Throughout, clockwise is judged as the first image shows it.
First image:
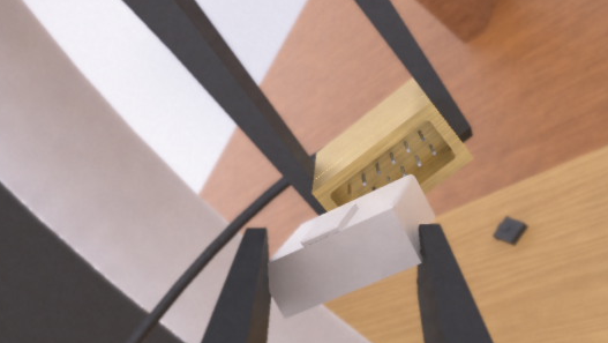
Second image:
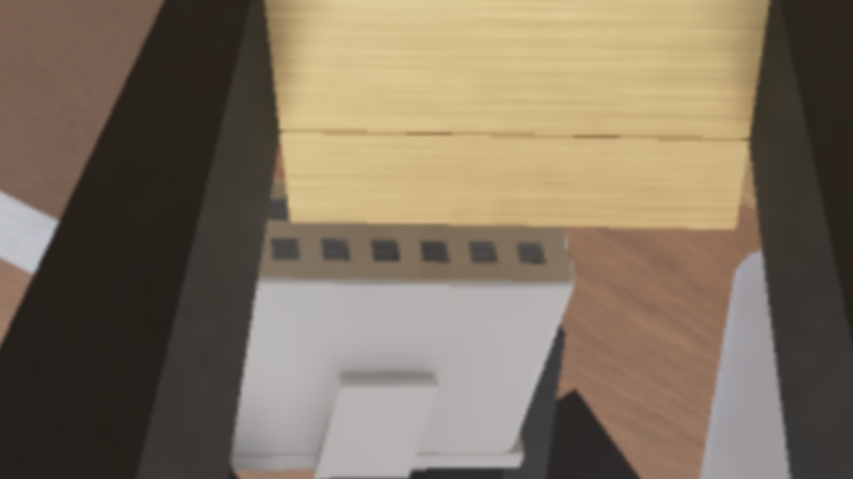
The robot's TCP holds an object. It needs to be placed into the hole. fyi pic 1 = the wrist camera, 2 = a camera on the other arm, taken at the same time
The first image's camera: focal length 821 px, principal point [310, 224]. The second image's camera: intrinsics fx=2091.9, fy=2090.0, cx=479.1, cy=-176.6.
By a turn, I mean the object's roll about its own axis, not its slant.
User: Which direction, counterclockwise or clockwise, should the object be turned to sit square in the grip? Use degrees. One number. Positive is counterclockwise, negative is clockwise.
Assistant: -28

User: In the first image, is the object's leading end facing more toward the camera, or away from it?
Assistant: Away

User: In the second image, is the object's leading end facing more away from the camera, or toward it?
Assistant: Toward

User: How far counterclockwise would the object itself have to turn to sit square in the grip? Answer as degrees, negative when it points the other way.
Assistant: -28
